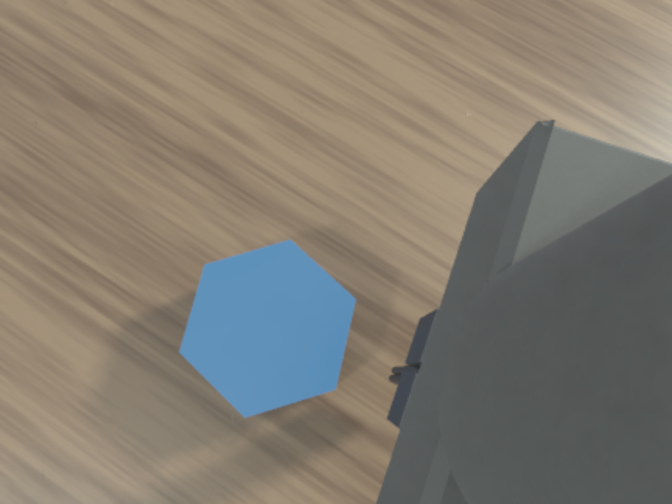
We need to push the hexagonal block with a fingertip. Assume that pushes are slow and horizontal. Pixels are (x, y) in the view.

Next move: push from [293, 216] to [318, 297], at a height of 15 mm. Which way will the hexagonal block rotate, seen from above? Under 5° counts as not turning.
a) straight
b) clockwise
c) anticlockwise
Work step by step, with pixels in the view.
In the view, it goes mostly down.
The center of mass is at [272, 328].
The push's line passes right of the center of mass.
Pushing down, right of the center of mass, turns it clockwise.
Answer: b
